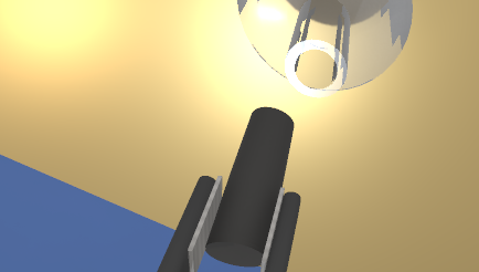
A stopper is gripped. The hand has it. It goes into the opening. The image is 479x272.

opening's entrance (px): (316, 69)
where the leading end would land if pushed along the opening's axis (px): (288, 65)
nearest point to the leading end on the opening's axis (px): (306, 126)

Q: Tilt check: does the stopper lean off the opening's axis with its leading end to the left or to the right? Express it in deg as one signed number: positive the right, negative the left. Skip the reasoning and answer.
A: 1.1
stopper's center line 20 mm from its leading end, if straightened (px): (259, 170)
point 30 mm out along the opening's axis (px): (306, 122)

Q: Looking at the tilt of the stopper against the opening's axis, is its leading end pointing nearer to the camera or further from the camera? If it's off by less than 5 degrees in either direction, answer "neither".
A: nearer
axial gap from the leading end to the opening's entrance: 31.6 mm
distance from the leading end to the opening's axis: 8.3 mm
